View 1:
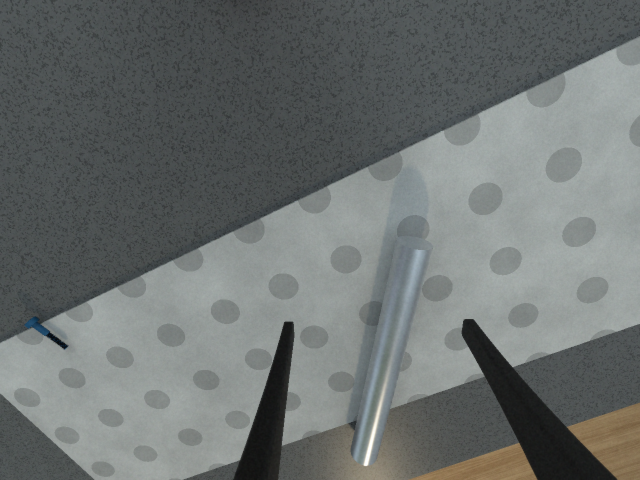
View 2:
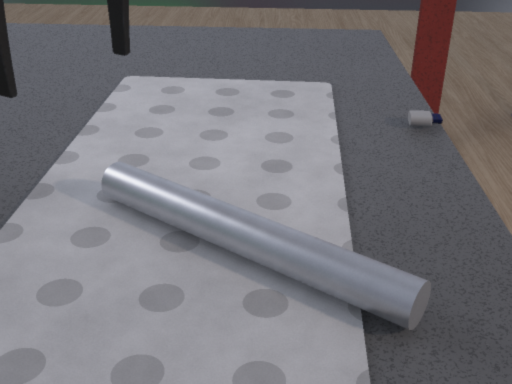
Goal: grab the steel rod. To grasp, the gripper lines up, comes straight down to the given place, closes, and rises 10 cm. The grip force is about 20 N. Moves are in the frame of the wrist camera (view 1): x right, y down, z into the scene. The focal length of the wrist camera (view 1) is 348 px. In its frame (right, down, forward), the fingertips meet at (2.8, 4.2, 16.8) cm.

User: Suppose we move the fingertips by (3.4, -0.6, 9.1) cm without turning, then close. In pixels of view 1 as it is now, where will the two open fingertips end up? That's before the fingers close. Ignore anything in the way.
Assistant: (348, 289) and (457, 288)

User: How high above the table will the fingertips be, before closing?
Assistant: 0.9 cm

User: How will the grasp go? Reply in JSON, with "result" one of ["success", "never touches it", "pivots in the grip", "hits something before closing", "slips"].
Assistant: {"result": "pivots in the grip"}

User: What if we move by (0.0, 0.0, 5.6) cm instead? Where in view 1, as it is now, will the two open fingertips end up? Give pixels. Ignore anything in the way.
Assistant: (300, 306) and (426, 304)

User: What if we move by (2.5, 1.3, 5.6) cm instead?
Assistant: (339, 327) and (466, 325)

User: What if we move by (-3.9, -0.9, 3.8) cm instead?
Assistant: (233, 297) and (370, 295)

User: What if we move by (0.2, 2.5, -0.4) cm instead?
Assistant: (298, 384) and (470, 382)
